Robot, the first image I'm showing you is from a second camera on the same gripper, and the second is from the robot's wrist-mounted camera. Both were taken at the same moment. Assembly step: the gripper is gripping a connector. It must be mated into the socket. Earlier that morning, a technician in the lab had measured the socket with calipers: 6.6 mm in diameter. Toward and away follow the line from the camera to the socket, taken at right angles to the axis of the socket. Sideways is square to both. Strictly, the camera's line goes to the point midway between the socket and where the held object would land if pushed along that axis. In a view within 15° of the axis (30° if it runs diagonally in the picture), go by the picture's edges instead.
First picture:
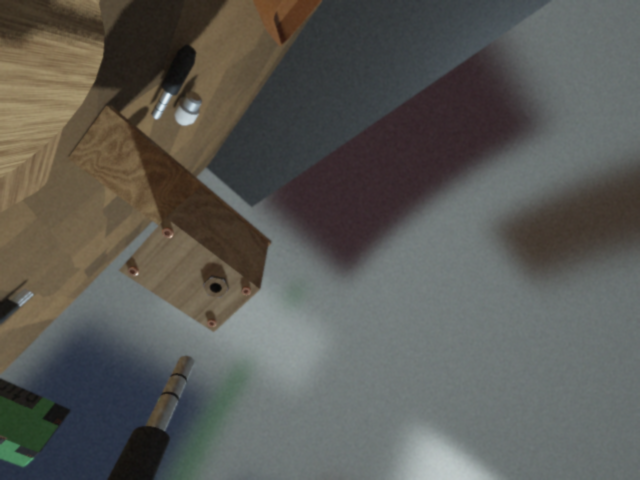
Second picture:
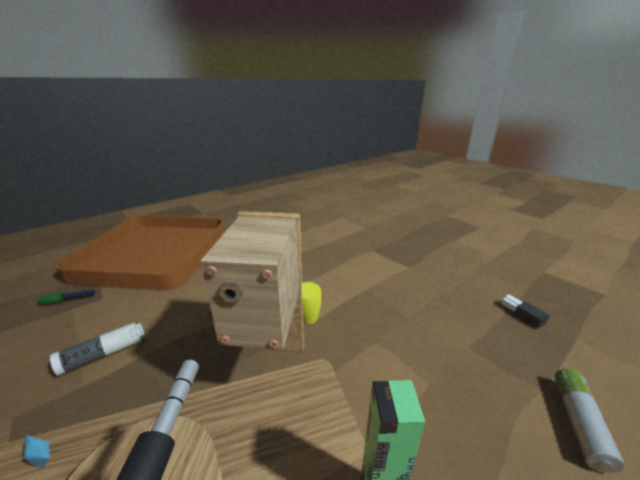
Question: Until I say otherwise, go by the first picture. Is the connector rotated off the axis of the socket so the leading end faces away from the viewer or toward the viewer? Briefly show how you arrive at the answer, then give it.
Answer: Leading end at (187, 359)
30 mm back along its center line: (151, 436)
If it were straight, that would be at (157, 432)
The difference has a component of 6.0 px away from the viewer
At about 2.1 px/mm, that's 6.0 / 2.1 = 2.9 mm
Its tail end leans asin(2.9 / 30) = 6° that way, so its leading end points toward the viewer
So: toward

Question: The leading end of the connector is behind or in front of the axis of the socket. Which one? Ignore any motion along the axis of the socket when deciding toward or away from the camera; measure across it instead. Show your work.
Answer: The first picture: leading end at (187, 359), socket at (215, 287)
The second picture: leading end at (191, 363), socket at (230, 293)
Let g be the gap along the axis, d the offset away from the first picture's camera, and s the offset to the right in the first picture
s ≈ 0.9 mm
In the first picture it looks 30.2 mm out along the axis: 0.58 g + 0.81 d = 30.2
In the second picture it looks 31.4 mm out along the axis: 0.69 g - 0.56 d - 0.46 s = 31.4
Solving: g = 48.3 mm, d = 2.7 mm
So: behind

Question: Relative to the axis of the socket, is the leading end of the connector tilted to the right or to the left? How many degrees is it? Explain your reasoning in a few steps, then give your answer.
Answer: Leading end at (187, 359)
30 mm back along its center line: (151, 436)
If it were straight, that would be at (157, 432)
The difference has a component of 4.0 px to the left
At about 3.32 px/mm, that's 4.0 / 3.32 = 1.2 mm
Its tail end leans asin(1.2 / 30) = 2° that way, so its leading end points to the right
So: right, 2°

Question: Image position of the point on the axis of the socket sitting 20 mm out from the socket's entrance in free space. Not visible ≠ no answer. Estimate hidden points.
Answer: (206, 310)

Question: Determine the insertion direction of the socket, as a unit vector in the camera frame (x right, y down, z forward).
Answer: [-0.08, -0.41, 0.91]

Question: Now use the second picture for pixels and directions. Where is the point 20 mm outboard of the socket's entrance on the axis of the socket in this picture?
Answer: (215, 318)

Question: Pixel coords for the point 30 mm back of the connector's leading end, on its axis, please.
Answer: (156, 441)

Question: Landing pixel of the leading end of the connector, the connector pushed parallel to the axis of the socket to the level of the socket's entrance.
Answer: (233, 291)

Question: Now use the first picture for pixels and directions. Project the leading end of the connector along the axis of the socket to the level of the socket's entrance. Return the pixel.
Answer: (215, 292)
